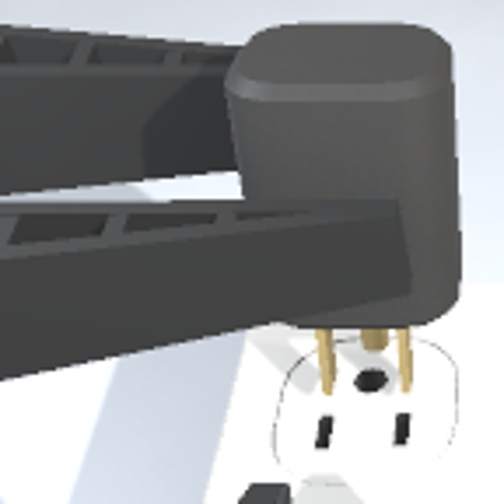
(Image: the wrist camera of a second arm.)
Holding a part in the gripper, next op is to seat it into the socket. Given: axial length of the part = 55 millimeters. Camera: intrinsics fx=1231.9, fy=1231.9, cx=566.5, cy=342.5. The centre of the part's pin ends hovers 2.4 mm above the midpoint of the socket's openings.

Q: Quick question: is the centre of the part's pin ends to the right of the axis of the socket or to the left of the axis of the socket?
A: right
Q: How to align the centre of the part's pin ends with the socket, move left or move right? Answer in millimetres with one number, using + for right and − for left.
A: -2.5
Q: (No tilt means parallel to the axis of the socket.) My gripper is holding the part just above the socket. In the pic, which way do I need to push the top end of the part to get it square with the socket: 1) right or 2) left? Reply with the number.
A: 2
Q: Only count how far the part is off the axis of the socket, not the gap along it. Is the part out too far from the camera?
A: Yes
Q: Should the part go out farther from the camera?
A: No
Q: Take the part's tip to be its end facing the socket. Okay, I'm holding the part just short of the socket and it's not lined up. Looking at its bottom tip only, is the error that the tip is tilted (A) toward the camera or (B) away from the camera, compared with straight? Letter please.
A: A
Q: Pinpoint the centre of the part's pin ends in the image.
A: x=372, y=366
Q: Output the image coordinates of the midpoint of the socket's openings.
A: x=366, y=406
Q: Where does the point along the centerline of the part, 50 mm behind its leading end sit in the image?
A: x=344, y=87
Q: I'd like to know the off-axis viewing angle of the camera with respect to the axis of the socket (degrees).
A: 43°
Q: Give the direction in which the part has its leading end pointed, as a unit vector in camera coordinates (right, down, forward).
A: [-0.01, 0.82, 0.57]
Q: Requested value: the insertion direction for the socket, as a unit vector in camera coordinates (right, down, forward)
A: [0.05, 0.69, 0.72]
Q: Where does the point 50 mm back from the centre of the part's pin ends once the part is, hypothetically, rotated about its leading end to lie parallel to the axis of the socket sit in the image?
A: x=314, y=121
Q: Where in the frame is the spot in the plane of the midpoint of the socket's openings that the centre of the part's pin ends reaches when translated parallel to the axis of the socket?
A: x=374, y=375
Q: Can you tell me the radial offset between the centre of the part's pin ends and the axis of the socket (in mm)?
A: 7.0 mm
